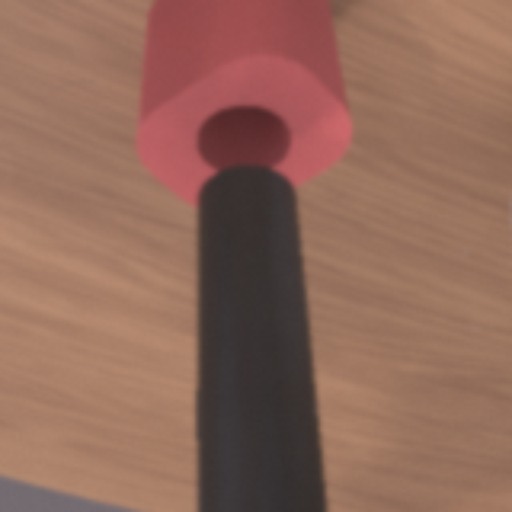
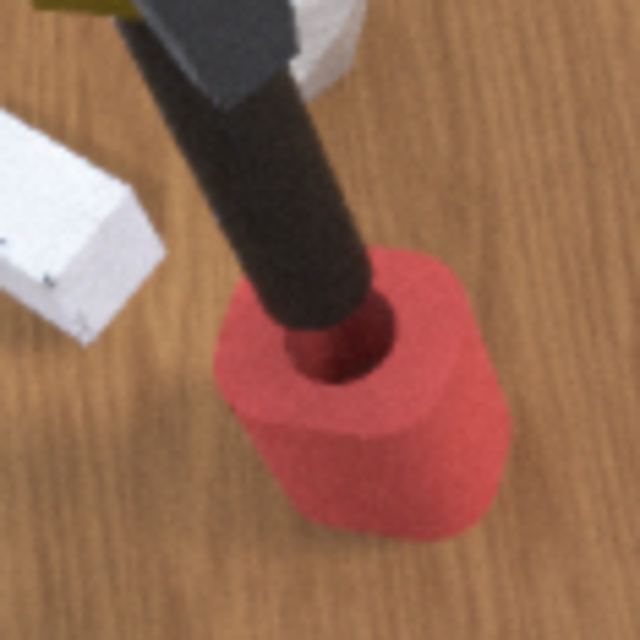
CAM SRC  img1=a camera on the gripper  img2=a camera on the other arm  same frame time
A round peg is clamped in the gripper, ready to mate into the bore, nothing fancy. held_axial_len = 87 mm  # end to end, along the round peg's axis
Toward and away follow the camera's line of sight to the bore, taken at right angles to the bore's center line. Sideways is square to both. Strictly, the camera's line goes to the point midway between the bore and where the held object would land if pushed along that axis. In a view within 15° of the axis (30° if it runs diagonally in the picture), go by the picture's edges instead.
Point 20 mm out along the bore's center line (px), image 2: [301, 253]
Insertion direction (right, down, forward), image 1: [-0.02, -0.55, 0.84]
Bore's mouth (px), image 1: [243, 141]
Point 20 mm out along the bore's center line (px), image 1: [247, 231]
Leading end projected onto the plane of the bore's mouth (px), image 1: [244, 142]
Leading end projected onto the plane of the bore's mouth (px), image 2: [340, 332]
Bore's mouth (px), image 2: [340, 333]
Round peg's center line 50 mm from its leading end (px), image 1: [261, 495]
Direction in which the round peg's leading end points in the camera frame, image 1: [-0.03, -0.55, 0.84]
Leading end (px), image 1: [246, 201]
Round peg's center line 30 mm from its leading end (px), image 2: [250, 142]
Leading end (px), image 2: [315, 279]
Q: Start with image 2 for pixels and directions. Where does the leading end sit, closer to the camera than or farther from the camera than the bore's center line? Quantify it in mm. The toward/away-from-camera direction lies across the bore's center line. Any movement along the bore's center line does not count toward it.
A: 0 mm
